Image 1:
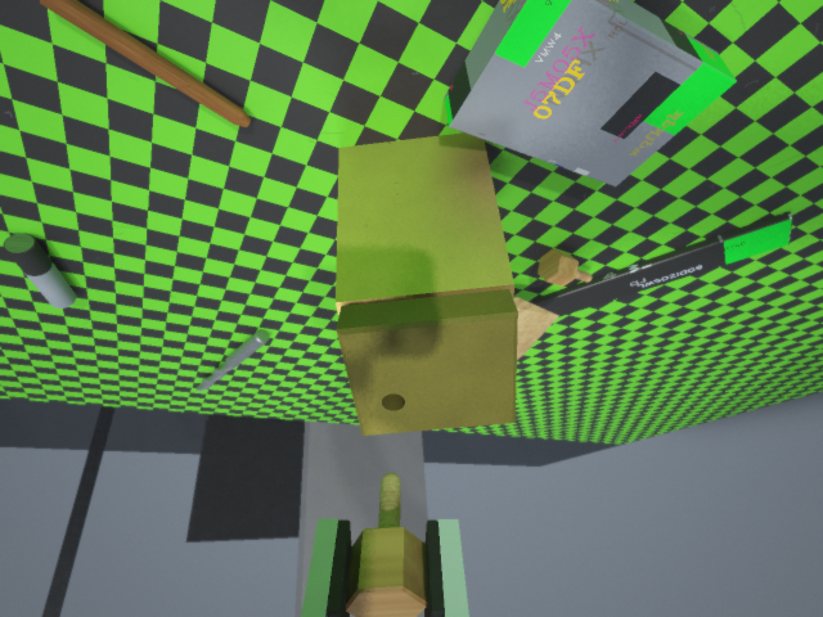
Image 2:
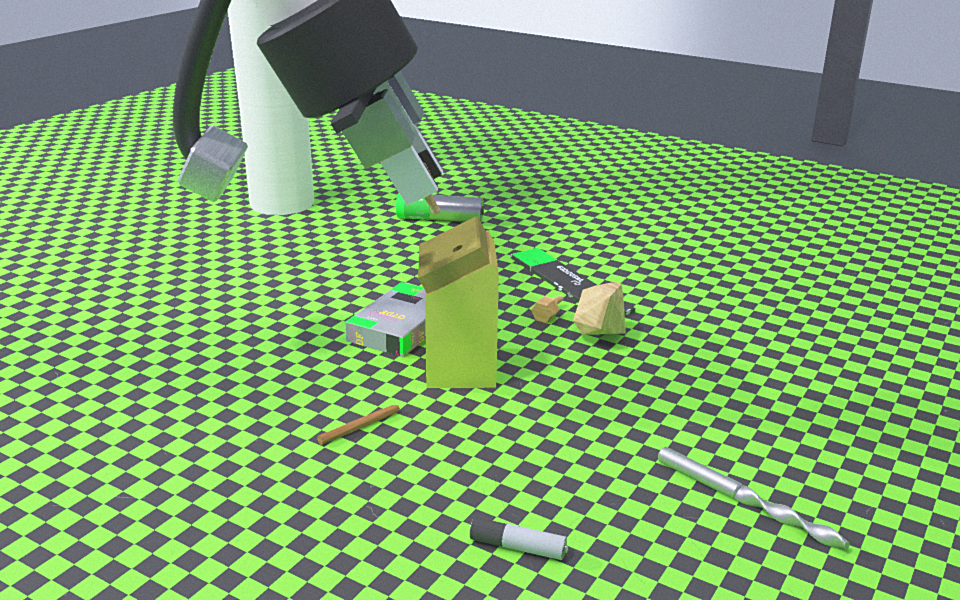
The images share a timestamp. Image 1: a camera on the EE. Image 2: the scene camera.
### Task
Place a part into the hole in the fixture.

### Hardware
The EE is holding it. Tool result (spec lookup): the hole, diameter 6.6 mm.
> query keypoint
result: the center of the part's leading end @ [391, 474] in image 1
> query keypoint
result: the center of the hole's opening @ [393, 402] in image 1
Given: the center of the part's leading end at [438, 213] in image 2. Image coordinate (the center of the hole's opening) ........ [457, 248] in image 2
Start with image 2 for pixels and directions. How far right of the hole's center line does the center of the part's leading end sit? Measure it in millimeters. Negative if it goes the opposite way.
0.2

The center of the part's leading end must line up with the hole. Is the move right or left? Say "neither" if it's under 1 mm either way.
neither

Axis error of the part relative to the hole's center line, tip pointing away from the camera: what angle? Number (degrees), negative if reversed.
0.7

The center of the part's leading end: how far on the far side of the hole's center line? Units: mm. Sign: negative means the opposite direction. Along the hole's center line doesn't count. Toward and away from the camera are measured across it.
-0.1

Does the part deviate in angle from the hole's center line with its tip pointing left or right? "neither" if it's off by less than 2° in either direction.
neither
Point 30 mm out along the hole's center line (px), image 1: [390, 499]
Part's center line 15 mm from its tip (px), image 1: [388, 536]
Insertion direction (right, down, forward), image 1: [-0.01, -0.54, 0.84]
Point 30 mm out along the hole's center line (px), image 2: [432, 204]
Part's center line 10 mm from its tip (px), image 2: [429, 198]
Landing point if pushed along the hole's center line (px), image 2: [457, 248]
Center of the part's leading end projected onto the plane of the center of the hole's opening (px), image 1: [393, 403]
